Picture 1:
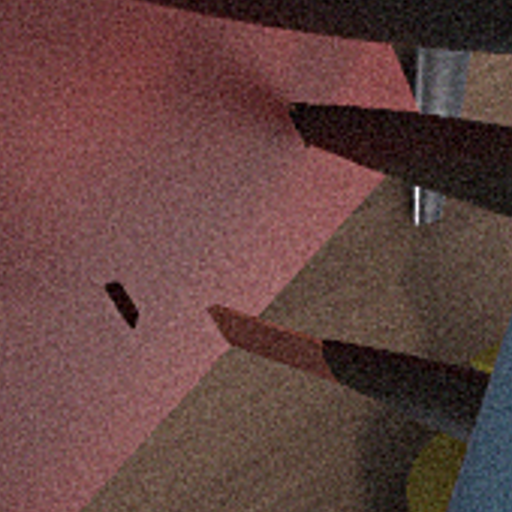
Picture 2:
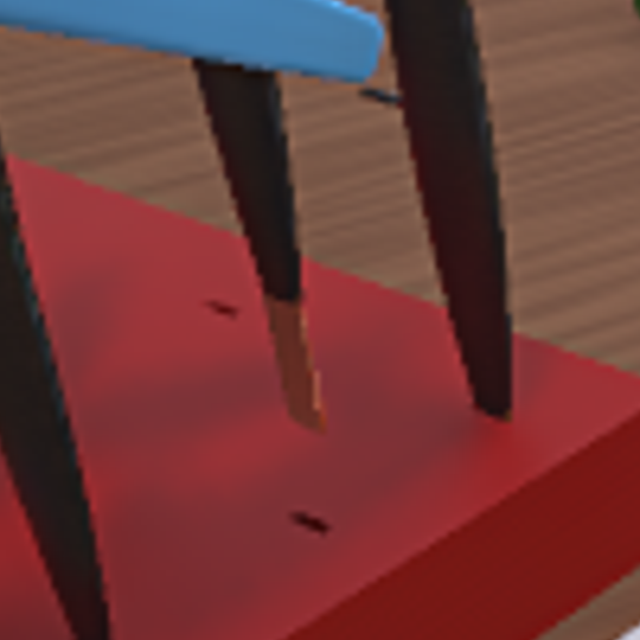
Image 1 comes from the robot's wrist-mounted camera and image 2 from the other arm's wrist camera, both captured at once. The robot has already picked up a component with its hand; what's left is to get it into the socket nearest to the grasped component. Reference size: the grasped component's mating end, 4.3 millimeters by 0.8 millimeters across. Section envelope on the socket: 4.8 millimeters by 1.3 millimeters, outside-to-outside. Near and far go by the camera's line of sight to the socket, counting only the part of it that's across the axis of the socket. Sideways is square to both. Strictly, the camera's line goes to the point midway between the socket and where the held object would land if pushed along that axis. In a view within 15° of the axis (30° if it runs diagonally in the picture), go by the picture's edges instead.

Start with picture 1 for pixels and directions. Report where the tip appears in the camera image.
(218, 321)
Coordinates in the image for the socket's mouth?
(123, 303)
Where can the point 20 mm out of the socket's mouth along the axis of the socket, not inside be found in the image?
(315, 370)
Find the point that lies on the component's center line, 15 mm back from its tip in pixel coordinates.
(370, 373)
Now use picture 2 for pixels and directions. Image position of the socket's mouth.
(310, 522)
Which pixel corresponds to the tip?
(310, 427)
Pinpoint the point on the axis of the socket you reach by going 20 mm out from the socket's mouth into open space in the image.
(262, 305)
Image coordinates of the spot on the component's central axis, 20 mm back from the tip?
(262, 198)
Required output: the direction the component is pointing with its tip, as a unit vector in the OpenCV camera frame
[0.05, 0.86, 0.51]
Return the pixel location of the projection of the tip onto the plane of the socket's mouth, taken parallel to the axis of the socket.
(329, 516)
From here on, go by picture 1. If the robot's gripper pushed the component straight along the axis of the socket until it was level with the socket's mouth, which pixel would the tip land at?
(141, 294)
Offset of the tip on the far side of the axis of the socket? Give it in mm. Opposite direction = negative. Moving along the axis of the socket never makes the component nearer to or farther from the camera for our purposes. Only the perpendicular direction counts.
1.3
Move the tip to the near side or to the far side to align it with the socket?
near side
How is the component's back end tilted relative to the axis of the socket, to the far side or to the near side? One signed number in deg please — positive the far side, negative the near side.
0
